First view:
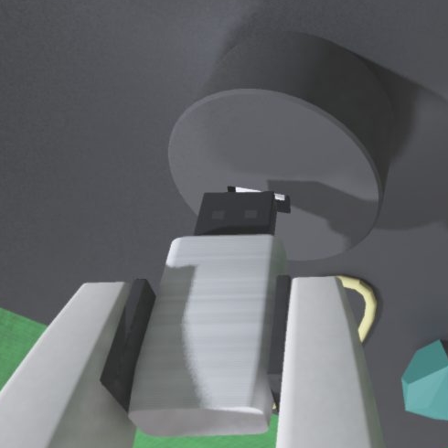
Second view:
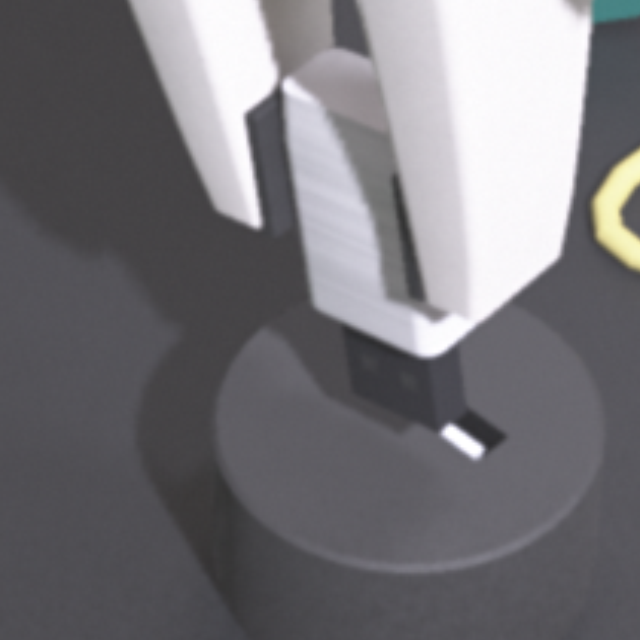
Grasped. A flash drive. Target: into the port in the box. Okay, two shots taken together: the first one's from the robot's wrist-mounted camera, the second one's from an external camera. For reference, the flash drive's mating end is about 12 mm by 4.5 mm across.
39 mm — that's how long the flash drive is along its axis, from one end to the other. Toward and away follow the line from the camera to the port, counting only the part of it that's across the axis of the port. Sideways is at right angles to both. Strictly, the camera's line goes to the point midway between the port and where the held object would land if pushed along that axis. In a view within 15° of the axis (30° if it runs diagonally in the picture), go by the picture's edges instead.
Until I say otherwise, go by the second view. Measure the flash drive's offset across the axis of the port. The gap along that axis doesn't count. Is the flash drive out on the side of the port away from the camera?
No

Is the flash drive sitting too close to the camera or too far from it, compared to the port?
Too close

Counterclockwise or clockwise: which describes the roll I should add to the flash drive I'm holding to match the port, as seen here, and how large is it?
Clockwise, 4°.

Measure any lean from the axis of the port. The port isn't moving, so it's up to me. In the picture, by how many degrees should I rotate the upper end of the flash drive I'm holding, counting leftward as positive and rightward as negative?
-8°

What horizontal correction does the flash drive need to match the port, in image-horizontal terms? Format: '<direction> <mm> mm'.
right 4.3 mm

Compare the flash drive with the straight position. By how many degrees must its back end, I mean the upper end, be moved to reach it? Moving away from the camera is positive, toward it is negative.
-8°

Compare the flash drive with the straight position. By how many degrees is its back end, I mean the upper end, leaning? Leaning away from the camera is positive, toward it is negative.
+8°
